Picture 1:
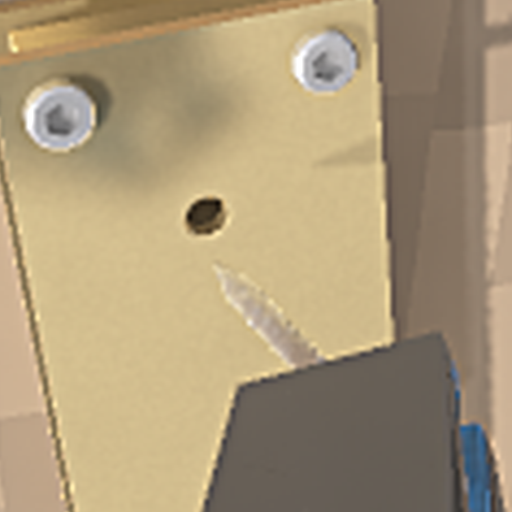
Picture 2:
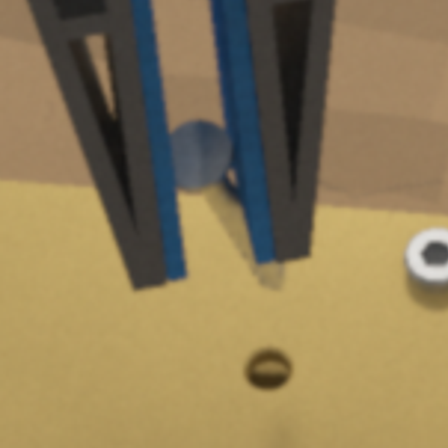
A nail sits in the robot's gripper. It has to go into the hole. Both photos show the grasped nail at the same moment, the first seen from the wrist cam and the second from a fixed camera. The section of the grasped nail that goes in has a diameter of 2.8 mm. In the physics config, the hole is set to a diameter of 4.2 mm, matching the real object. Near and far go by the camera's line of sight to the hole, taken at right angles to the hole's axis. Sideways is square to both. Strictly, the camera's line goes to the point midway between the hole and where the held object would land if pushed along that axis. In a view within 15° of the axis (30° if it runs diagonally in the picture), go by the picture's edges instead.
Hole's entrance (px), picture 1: [207, 217]
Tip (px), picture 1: [215, 264]
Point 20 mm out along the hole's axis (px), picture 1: [268, 323]
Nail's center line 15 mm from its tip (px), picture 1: [302, 357]
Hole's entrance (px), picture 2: [268, 368]
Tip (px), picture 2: [281, 289]
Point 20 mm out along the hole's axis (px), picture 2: [260, 250]
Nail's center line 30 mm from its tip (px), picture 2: [208, 173]
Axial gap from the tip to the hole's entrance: 10.6 mm
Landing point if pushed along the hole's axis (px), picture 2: [284, 350]
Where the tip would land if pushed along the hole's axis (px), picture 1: [186, 211]
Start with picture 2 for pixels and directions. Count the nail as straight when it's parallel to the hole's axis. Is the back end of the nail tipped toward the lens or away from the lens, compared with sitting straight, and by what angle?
Toward the lens, 12°
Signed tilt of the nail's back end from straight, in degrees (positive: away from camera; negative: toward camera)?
-12°
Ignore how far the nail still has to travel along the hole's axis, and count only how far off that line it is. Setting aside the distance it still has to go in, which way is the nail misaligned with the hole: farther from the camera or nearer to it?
Farther
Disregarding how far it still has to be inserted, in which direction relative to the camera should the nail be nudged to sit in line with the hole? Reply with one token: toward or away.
toward
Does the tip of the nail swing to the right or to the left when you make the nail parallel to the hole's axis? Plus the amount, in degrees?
Left, 11°
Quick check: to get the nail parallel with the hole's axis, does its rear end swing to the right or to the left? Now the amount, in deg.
Right, 11°
